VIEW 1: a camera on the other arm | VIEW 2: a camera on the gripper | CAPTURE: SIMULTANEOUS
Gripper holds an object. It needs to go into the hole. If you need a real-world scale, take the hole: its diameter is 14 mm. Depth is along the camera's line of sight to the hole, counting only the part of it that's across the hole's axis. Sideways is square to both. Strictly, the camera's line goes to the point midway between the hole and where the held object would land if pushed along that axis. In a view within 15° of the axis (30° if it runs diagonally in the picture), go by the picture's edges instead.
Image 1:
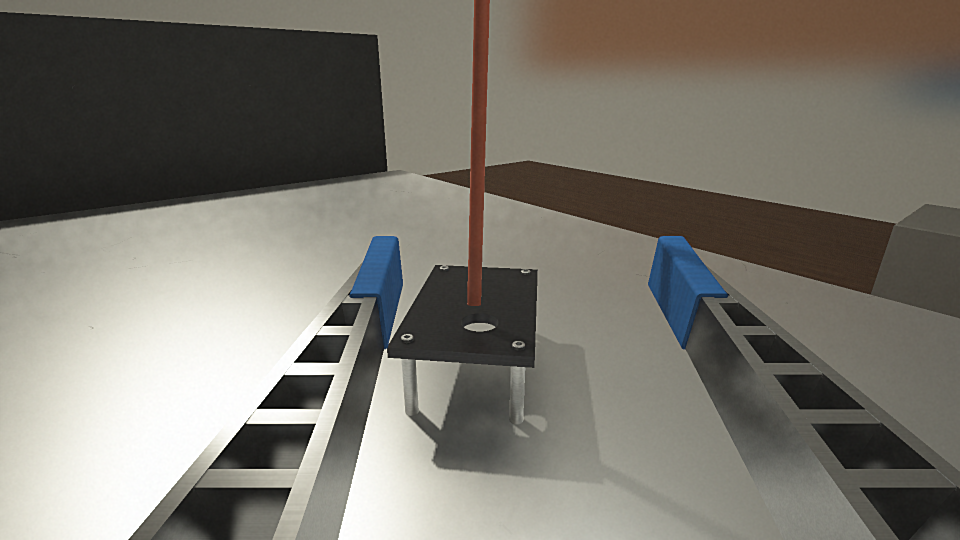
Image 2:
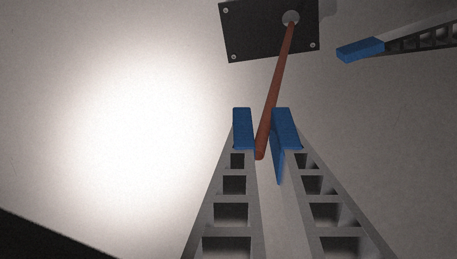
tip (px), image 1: (474, 304)
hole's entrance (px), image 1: (479, 322)
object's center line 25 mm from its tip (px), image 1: (475, 236)
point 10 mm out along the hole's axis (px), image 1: (479, 297)
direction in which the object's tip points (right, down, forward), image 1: [-0.03, 0.98, 0.21]
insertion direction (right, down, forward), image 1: [0.00, 0.93, 0.37]
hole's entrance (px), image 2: (290, 19)
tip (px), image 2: (291, 24)
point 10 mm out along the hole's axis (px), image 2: (292, 22)
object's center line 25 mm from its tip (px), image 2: (288, 34)
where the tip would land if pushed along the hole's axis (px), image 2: (290, 21)
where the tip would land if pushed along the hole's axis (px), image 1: (474, 321)
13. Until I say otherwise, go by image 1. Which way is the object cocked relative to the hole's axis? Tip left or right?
left
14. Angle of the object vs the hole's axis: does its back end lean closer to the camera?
no
